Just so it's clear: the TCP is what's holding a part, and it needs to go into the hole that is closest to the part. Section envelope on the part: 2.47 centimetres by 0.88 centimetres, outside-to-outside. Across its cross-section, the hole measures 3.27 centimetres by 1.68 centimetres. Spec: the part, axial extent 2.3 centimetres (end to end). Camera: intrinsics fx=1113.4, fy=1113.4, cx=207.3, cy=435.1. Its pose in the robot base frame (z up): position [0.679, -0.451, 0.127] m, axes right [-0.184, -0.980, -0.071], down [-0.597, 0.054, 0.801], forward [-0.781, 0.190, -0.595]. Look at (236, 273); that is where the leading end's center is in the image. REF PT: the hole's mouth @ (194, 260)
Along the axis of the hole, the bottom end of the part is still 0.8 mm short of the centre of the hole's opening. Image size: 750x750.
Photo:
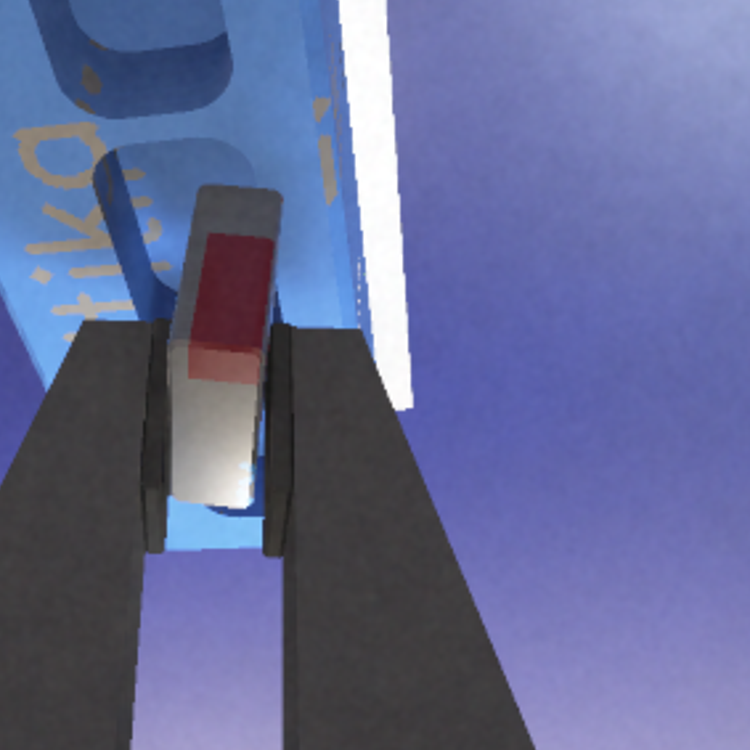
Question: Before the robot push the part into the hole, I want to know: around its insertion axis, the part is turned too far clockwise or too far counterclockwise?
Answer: Too far clockwise
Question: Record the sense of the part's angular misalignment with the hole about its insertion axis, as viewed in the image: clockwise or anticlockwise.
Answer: clockwise
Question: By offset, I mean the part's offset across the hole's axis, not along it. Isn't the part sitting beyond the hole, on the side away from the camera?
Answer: Yes
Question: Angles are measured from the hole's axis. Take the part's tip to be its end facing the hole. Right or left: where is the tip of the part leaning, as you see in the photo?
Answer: right
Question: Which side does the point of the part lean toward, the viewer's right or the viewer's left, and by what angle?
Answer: The viewer's right, 3°
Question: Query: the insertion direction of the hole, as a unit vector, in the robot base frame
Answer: [0.00, 0.00, -1.00]
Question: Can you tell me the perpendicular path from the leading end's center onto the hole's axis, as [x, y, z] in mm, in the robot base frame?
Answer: [1.8, 4.4, 0.0]
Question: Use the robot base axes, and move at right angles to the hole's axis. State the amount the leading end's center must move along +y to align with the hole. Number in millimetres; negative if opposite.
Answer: 4.4
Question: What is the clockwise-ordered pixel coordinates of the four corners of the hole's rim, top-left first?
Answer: (79, 149), (246, 131), (289, 352), (153, 362)
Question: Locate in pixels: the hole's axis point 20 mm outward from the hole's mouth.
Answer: (178, 403)
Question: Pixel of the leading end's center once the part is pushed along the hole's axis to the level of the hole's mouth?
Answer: (236, 268)
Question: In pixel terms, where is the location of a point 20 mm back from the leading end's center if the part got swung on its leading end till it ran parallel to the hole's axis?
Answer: (225, 417)
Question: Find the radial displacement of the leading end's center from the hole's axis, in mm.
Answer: 4.8 mm
